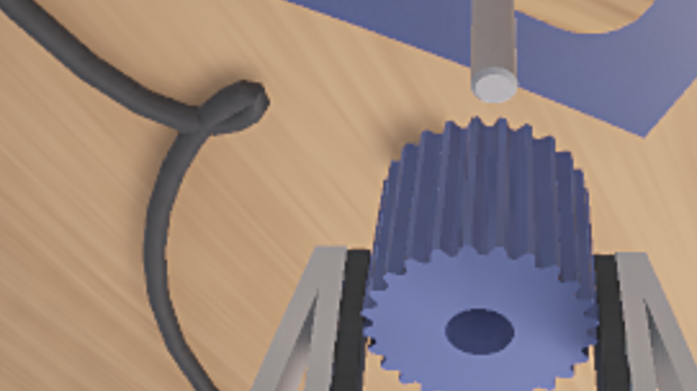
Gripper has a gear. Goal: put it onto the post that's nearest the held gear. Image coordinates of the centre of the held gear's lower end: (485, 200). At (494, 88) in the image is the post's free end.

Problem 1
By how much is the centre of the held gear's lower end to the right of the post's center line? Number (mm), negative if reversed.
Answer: -1.1
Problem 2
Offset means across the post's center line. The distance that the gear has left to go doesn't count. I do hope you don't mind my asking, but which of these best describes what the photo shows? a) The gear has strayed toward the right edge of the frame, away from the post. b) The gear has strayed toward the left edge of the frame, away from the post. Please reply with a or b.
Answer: b
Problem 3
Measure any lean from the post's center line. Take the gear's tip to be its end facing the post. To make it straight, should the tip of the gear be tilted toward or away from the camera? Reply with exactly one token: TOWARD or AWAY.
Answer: TOWARD
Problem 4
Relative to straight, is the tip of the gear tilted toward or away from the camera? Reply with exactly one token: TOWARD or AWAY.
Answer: AWAY
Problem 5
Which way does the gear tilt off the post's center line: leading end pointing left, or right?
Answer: Right
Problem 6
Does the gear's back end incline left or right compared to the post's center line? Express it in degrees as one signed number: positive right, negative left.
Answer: -2
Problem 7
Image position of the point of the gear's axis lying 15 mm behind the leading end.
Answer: (481, 300)
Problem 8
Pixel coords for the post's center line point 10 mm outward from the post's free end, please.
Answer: (494, 144)
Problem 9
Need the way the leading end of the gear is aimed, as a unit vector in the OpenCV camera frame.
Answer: [0.03, -0.73, 0.68]
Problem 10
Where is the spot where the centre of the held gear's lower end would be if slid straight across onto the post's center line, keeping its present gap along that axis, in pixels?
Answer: (495, 203)
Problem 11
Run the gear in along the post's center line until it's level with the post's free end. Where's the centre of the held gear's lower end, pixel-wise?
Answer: (485, 85)
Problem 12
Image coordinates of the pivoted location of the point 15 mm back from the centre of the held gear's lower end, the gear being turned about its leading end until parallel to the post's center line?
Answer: (485, 312)
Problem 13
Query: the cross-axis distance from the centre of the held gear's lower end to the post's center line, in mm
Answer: 1.2 mm
